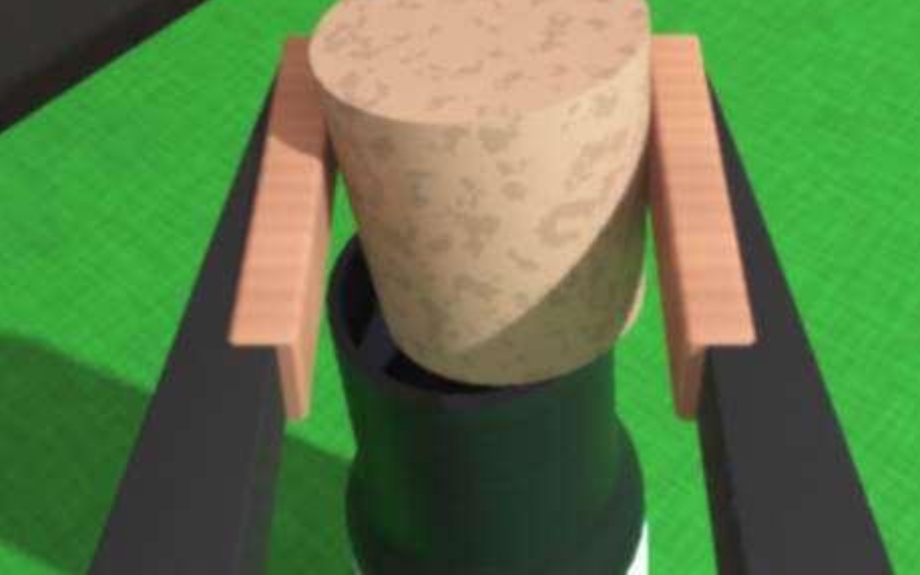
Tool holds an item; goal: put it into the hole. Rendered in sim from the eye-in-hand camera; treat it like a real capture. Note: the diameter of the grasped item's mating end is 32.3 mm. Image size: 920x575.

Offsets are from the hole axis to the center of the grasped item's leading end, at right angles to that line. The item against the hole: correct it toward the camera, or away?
away
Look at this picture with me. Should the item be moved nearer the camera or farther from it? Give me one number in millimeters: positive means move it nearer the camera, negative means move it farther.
-15.3 mm
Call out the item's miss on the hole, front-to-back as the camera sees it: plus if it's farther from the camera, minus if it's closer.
-15.3 mm
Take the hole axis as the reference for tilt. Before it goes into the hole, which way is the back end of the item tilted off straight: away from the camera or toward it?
The back end is tilted 10° away from the camera.
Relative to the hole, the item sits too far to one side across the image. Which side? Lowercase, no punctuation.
right
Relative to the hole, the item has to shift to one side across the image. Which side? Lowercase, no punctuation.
left
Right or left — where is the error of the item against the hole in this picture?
Right
